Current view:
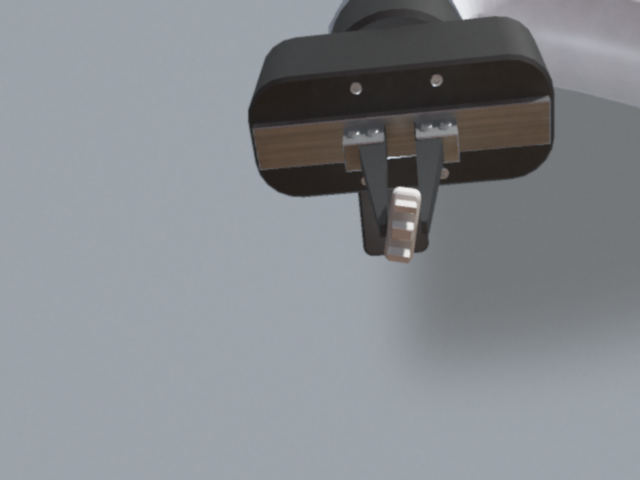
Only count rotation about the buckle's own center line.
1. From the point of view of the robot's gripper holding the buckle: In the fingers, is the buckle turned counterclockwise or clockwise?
Counterclockwise
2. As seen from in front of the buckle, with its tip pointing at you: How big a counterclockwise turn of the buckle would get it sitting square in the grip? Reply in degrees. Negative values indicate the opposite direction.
+13
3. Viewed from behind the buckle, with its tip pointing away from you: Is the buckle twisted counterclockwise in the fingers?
Yes
